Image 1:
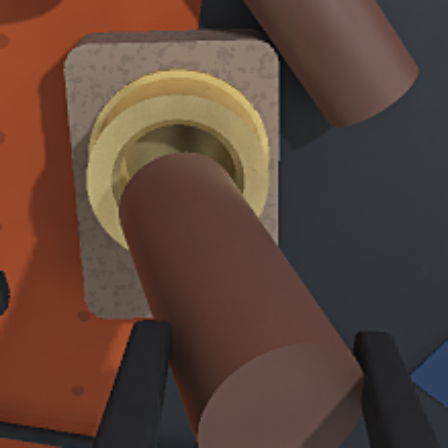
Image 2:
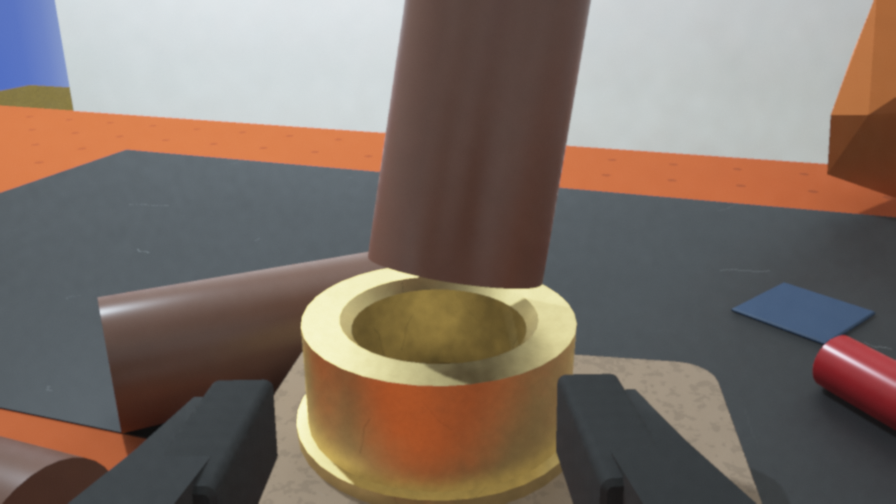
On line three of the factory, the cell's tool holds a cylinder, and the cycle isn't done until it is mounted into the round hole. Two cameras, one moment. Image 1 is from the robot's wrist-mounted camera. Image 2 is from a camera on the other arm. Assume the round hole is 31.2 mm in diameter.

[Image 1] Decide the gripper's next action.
Swing the cylinder's rear end 15° left and 6° closer to the camera, pivoting on its tip. Shift the cylinder 0.28 cm closer to the camera. Then guide it straight in.
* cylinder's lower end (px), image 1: (177, 206)
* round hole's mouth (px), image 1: (178, 182)
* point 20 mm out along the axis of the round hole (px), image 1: (177, 213)
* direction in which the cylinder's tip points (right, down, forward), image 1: [-0.31, -0.40, 0.86]
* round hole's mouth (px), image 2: (439, 314)
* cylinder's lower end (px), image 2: (455, 269)
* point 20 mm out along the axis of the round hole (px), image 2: (439, 207)
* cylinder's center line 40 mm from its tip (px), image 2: (492, 34)
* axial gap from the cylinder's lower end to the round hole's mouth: 0.91 cm
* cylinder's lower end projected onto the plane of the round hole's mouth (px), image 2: (454, 316)
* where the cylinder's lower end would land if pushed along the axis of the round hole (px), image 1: (178, 192)

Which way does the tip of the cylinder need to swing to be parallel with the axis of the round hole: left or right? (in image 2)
right

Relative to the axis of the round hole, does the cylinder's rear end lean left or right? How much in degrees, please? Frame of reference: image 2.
right, 9°
